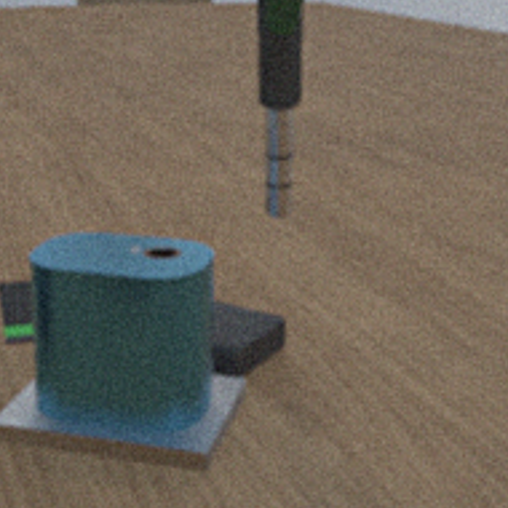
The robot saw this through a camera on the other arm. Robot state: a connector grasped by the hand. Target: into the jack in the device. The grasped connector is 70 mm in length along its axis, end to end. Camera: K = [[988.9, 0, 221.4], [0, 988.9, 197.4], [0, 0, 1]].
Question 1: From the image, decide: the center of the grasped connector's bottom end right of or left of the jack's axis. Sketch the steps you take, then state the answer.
Bottom at (278, 213), jack at (162, 253)
Gap along the axis ≈ 3.2 mm
Pushed straight in, it lands at (278, 226)
Its miss has a component of 115.4 px right
Scale that way ≈ 4.48 px/mm
Offset = 115.4 / 4.48 = 25.8 mm
=> right
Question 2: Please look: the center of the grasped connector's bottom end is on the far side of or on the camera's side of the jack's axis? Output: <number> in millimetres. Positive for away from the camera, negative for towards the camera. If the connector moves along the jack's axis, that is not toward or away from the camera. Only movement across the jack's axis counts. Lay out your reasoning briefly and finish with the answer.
Bottom at (278, 213), jack at (162, 253)
Gap along the axis ≈ 3.2 mm
Pushed straight in, it lands at (278, 226)
Its miss has a component of 27.8 px away from the camera
Scale that way ≈ 1.37 px/mm
Offset = 27.8 / 1.37 = 20.3 mm
=> +20.3
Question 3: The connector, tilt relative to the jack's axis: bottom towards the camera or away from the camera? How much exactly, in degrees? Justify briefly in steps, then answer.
If it were straight, the connector would be seen about 74° from end-on
It's seen about 55° from end-on
Its top leans 74 - 55 = 19° towards the camera, so its bottom points away from the camera
=> away, 19°
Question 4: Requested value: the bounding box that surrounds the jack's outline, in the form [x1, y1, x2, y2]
[147, 248, 177, 258]
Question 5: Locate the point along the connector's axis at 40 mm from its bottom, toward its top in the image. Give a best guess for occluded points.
(279, 57)
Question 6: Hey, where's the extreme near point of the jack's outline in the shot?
(161, 258)
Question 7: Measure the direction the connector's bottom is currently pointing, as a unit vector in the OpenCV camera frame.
[0.03, 0.82, 0.57]
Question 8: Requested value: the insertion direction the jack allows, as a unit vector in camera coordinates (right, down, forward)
[-0.01, 0.96, 0.26]
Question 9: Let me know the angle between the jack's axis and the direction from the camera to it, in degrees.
71°
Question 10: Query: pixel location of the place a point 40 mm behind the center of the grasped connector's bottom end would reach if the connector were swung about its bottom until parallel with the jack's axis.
(283, 40)
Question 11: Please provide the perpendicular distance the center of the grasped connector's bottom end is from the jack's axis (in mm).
32.8 mm
